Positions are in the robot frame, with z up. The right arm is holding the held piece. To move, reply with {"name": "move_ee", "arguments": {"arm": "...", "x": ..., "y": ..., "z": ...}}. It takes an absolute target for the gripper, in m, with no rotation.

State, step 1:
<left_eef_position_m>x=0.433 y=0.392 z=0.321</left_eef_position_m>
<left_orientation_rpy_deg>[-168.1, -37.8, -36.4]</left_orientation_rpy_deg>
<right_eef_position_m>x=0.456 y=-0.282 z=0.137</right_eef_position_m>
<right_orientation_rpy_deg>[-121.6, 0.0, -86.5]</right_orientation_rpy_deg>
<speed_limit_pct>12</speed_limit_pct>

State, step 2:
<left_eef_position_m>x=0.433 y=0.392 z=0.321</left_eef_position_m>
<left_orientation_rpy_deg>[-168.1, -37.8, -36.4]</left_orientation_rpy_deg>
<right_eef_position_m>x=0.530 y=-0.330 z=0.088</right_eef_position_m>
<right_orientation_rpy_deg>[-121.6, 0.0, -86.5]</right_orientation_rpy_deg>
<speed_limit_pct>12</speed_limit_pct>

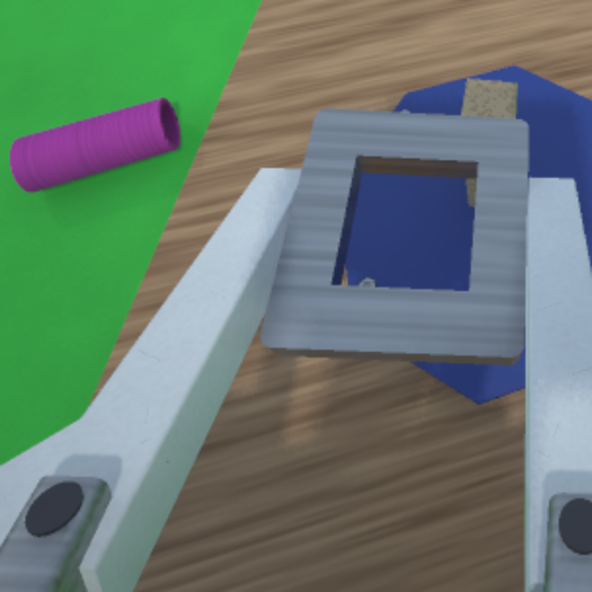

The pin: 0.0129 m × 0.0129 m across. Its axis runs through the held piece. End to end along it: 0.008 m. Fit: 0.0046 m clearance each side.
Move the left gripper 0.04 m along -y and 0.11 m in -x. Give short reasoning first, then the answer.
Now at x=0.433 y=0.392 z=0.321
Move by x=-0.110 y=-0.040 z=0.000
x: 0.433 - 0.110 = 0.323
y: 0.392 - 0.040 = 0.352
z: 0.321 + 0.000 = 0.321
So: {"name": "move_ee", "arguments": {"arm": "left", "x": 0.323, "y": 0.352, "z": 0.321}}
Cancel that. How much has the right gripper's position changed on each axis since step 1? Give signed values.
x=0.074 y=-0.048 z=-0.049
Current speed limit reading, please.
12%
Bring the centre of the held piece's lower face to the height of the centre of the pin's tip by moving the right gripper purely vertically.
{"name": "move_ee", "arguments": {"arm": "right", "x": 0.530, "y": -0.330, "z": 0.066}}
